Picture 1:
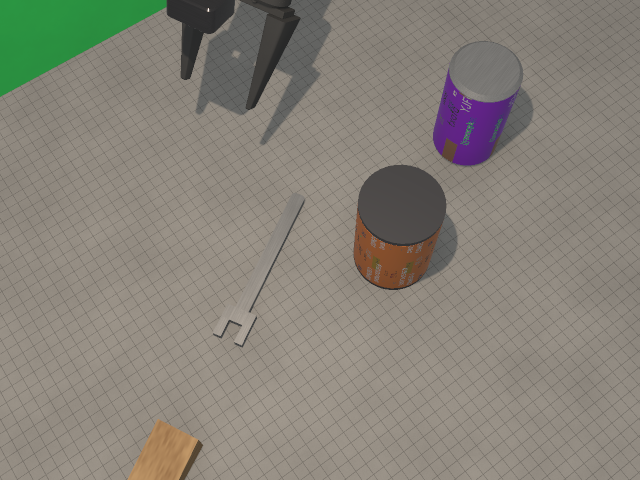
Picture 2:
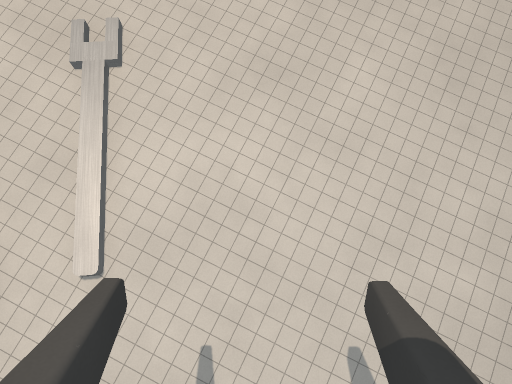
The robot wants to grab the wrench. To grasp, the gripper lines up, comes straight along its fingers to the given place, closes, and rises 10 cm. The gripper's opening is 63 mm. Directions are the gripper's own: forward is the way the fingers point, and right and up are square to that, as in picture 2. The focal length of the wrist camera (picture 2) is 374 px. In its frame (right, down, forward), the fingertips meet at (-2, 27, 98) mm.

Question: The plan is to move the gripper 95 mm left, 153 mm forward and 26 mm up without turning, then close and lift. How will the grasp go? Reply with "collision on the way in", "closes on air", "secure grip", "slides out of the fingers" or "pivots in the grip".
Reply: slides out of the fingers

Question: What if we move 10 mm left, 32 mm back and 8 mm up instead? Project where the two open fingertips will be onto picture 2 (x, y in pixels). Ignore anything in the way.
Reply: (4, 379) and (366, 381)

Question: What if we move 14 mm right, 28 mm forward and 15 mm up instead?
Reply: (191, 194) and (391, 197)

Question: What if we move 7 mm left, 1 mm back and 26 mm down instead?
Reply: (110, 364) and (328, 366)

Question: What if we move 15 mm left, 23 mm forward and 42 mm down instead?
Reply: (117, 342) and (291, 343)
